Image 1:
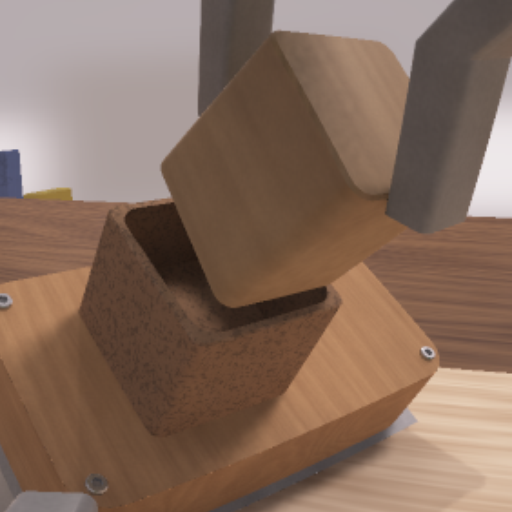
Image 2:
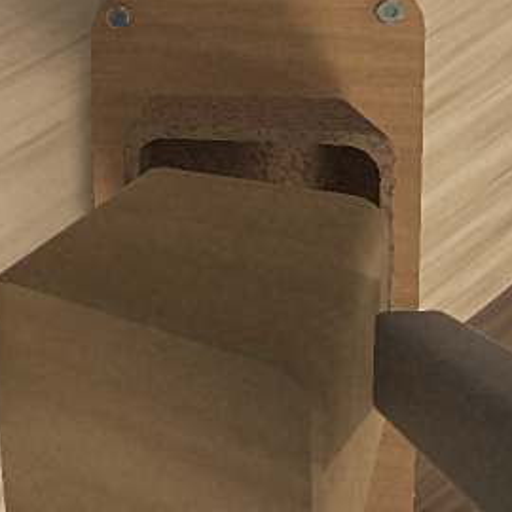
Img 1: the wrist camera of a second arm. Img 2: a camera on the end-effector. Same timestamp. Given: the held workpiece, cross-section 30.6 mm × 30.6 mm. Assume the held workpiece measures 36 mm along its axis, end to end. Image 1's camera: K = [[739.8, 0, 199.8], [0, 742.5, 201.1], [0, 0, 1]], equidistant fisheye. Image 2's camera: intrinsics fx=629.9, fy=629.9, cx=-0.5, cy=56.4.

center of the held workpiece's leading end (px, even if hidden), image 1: (249, 223)
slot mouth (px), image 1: (227, 255)
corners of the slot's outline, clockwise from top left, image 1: (116, 211), (246, 191), (336, 298), (202, 337)
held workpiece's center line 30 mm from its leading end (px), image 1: (351, 131)
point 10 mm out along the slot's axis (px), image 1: (245, 216)
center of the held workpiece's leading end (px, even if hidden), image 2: (252, 289)
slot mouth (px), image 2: (250, 251)
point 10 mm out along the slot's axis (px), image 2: (253, 281)
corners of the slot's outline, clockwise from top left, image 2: (134, 136), (381, 146), (376, 377), (138, 342)
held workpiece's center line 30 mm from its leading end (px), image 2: (158, 429)
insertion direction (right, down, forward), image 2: [0.33, -0.09, 0.94]
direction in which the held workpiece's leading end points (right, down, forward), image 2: [0.61, -0.16, 0.78]
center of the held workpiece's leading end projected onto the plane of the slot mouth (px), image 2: (250, 265)
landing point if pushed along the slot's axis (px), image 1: (235, 253)
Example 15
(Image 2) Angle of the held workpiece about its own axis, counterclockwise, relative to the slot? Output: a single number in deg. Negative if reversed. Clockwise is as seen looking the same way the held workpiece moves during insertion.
0
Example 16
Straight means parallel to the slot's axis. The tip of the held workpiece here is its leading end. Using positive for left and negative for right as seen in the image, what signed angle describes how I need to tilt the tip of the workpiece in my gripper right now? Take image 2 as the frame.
19°
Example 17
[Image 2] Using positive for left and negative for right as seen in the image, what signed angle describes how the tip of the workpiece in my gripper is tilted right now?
-19°
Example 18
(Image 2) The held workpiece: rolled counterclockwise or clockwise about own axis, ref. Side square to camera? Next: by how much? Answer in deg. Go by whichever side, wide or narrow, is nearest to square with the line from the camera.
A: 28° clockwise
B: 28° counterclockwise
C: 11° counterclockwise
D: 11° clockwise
B
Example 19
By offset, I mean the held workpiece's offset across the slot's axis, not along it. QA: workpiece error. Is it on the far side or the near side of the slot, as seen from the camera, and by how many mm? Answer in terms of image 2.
Far side, 2 mm
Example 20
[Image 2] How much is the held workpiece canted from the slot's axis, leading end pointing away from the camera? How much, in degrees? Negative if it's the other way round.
-2
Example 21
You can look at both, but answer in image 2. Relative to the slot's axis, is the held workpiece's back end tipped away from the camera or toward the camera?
away
